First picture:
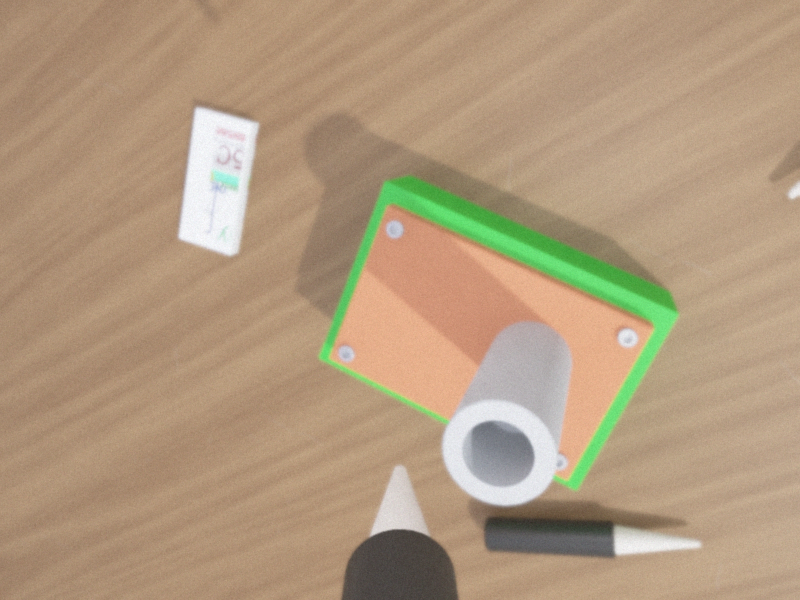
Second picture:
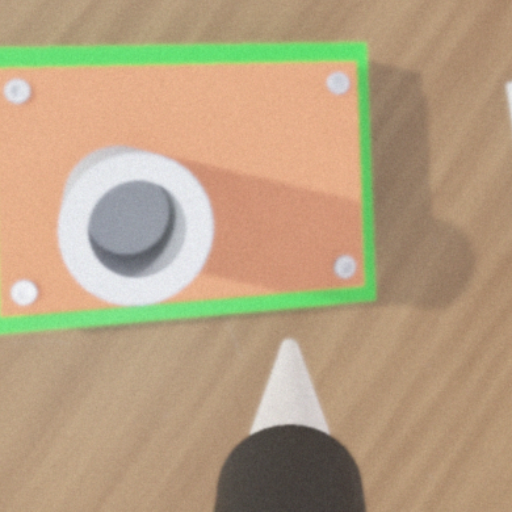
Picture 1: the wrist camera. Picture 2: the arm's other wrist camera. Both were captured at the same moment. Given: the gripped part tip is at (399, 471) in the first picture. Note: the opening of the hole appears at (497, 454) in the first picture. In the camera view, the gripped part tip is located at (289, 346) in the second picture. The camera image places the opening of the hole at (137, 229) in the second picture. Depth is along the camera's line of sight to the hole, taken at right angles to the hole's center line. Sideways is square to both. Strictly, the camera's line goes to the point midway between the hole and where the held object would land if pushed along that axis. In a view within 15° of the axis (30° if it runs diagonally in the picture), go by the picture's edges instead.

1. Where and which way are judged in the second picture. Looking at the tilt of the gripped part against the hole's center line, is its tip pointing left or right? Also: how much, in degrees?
Right, 14 deg
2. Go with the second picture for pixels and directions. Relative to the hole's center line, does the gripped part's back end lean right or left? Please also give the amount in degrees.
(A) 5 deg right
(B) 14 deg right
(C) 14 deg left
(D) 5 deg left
C
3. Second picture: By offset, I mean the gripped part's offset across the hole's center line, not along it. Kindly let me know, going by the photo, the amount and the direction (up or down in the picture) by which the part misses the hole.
Down, 10.4 mm
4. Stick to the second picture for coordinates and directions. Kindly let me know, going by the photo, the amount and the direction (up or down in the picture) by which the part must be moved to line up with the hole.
Up, 10.4 mm
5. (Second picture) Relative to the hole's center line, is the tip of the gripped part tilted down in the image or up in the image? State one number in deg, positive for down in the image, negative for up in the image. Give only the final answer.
-11
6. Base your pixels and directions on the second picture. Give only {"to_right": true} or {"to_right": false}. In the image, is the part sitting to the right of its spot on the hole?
{"to_right": true}
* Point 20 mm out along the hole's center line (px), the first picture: (481, 501)
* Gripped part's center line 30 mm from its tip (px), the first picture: (399, 582)
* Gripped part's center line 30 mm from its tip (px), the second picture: (290, 494)
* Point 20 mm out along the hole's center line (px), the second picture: (147, 244)
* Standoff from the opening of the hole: 40.6 mm
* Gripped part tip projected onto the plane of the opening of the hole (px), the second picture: (231, 288)
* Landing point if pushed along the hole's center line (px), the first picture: (454, 381)
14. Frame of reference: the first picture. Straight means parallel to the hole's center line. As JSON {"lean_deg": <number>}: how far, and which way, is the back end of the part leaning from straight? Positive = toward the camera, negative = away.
{"lean_deg": 10}
